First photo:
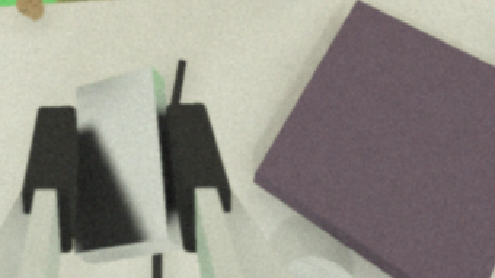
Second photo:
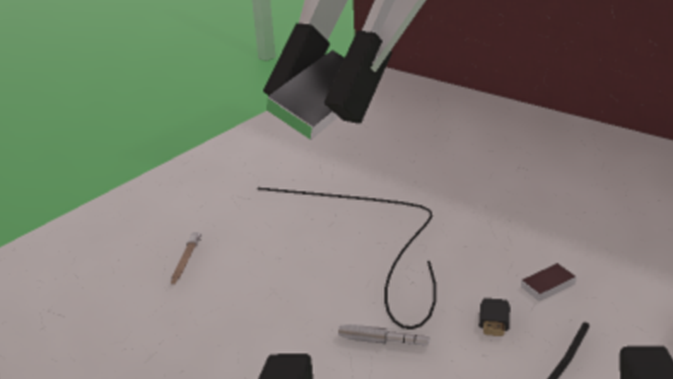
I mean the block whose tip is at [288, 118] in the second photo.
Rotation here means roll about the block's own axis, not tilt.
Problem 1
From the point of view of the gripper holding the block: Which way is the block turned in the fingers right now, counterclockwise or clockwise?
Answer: Counterclockwise
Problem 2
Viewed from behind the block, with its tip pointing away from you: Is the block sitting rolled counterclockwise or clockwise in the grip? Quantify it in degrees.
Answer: Counterclockwise, 26°
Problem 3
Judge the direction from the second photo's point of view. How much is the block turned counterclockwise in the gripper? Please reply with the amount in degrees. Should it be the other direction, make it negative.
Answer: -26
